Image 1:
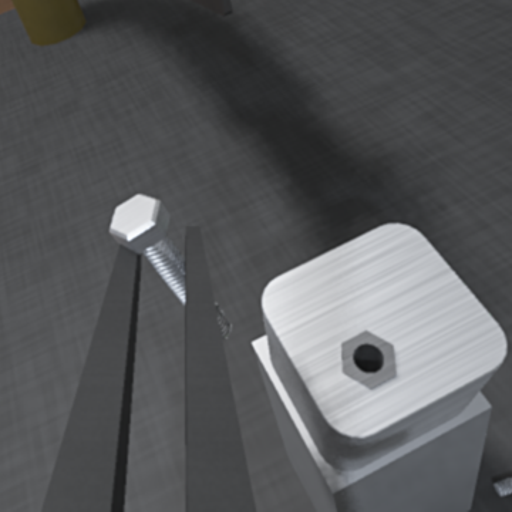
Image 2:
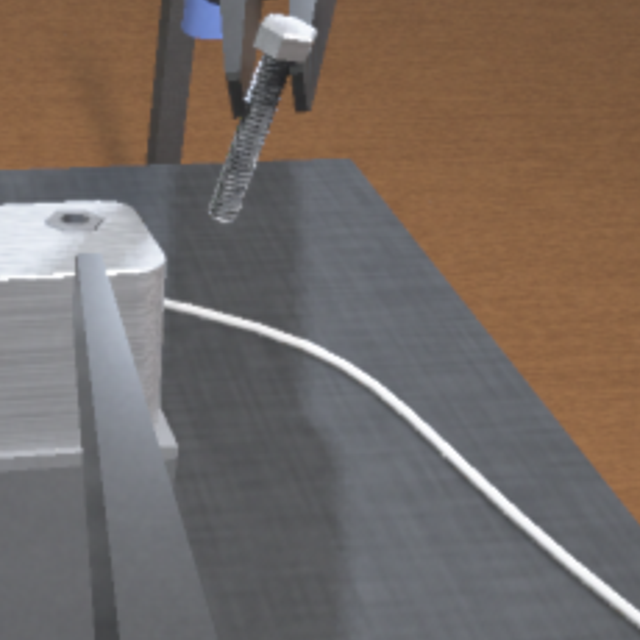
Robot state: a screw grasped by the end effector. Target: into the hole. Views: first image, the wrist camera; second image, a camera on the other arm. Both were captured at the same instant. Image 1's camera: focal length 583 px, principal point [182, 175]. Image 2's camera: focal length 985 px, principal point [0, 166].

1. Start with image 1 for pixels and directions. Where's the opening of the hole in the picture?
[368, 358]

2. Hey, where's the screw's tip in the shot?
[219, 330]

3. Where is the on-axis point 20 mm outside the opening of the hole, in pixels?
[374, 333]

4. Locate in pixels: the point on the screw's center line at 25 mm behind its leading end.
[185, 284]

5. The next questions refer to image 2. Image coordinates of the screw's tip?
[221, 214]

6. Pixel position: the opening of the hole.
[74, 218]

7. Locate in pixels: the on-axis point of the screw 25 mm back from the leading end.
[250, 135]

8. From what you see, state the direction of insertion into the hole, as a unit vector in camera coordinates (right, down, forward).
[0.01, 0.95, 0.31]

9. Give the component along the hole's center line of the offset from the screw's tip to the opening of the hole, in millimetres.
9 mm

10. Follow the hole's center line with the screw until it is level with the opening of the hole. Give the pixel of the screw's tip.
[219, 244]

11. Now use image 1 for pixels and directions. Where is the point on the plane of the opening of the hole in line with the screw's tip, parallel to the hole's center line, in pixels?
[222, 340]

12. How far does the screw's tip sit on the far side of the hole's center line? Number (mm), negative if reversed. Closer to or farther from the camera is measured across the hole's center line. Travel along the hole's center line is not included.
5

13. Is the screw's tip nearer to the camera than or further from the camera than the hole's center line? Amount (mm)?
further, 5 mm

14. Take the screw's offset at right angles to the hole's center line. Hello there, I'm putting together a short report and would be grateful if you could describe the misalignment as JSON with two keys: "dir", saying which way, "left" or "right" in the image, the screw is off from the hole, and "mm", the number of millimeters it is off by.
{"dir": "left", "mm": 43}

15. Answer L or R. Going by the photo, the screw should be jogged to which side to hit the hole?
R

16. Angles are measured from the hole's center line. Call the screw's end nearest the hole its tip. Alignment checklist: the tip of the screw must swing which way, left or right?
left

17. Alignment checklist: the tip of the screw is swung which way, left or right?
right

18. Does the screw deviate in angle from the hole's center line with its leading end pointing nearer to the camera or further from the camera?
nearer

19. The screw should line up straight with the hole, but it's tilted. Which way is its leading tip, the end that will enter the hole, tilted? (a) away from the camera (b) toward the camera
b

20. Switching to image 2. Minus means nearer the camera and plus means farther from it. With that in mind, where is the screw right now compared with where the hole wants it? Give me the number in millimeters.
-15 mm

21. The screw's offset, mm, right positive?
41 mm
